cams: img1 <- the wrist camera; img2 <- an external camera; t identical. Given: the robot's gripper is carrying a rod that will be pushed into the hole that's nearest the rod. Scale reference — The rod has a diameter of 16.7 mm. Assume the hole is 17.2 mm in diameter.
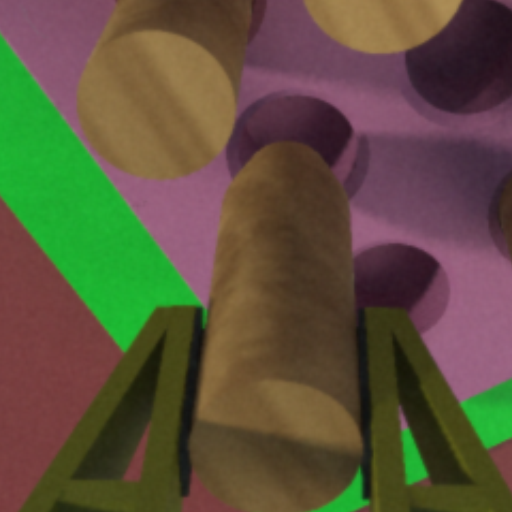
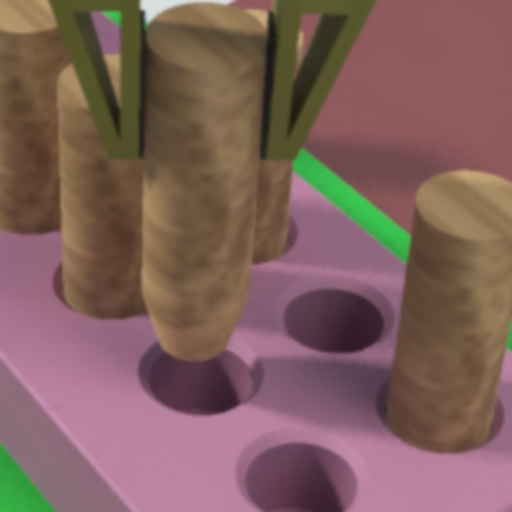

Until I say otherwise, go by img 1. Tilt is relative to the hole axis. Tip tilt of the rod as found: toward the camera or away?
As found, the tip is tilted 2° toward the camera.
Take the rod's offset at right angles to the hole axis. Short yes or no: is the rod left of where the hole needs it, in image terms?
Yes
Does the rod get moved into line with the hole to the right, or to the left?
right
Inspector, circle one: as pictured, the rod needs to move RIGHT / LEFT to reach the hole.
Right
